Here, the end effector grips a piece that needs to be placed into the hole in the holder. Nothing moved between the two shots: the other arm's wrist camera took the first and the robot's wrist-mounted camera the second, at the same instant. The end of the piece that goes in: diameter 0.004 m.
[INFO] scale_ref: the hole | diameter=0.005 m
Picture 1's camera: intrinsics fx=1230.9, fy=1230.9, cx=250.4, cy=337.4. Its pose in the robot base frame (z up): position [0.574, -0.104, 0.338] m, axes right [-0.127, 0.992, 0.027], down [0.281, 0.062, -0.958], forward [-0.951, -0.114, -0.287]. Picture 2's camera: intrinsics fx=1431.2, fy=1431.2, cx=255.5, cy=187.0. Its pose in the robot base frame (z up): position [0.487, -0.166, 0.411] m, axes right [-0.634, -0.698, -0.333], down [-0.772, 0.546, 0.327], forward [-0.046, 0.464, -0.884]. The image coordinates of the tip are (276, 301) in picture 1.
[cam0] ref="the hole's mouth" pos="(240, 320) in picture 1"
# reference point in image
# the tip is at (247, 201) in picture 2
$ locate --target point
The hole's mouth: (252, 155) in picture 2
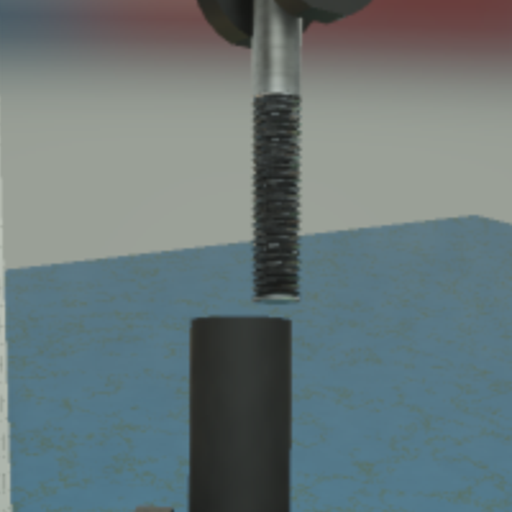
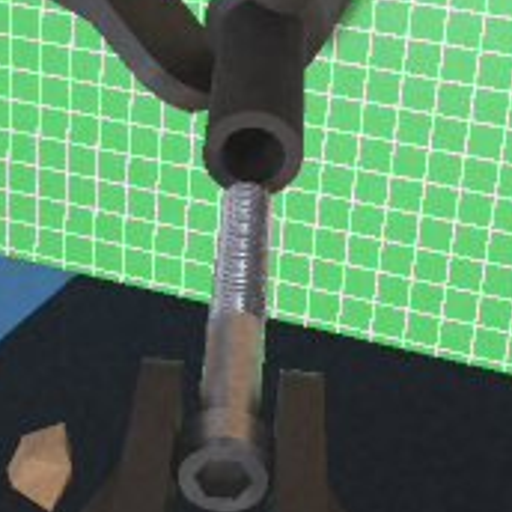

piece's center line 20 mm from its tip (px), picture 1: (277, 51)
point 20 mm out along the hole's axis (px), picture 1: (242, 65)
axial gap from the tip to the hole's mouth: 1.6 mm
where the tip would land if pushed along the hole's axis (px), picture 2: (248, 190)
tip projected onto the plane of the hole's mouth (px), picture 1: (276, 322)

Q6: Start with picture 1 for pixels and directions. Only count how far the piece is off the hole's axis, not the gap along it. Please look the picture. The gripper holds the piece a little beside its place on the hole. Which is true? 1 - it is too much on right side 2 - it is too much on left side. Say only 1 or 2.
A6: 1

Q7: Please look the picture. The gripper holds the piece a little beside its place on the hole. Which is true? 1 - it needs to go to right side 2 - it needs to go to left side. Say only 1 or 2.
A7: 2

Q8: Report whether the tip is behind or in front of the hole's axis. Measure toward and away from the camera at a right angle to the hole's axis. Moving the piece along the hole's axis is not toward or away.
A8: behind

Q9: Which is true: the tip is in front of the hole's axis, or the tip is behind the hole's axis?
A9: behind
